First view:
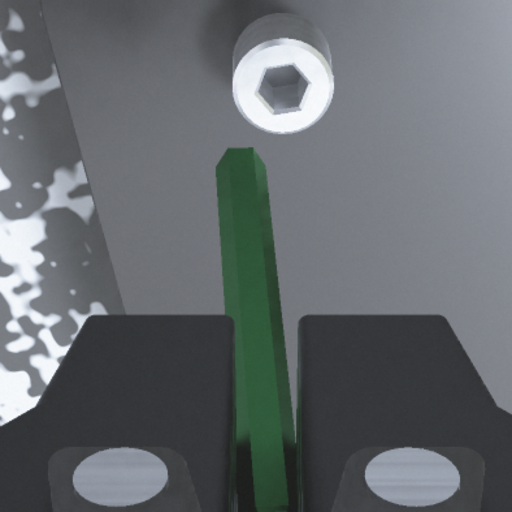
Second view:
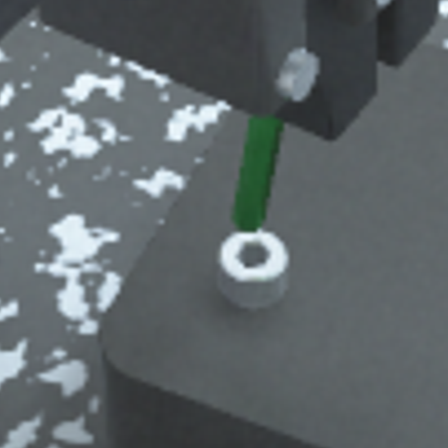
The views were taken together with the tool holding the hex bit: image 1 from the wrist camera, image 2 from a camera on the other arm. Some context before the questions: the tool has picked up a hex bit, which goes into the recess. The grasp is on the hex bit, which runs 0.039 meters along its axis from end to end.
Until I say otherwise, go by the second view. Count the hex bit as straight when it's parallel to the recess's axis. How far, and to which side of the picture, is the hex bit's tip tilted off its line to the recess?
7° to the left
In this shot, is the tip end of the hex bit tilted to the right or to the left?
It's tilted to the left.
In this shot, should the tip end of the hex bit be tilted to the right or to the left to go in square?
It should be tilted to the right.
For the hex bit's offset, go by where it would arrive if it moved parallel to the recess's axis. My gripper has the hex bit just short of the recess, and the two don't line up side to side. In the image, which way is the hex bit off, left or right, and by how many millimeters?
Left, 0.7 mm
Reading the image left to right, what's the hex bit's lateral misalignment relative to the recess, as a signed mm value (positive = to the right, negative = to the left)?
-0.7 mm
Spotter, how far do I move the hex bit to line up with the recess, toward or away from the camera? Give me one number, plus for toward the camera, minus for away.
-3.9 mm
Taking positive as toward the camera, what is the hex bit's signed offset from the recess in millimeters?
+3.9 mm
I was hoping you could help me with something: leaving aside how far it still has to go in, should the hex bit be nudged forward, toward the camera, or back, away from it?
back
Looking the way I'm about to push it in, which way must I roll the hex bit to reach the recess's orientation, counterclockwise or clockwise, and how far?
Counterclockwise, 10°.
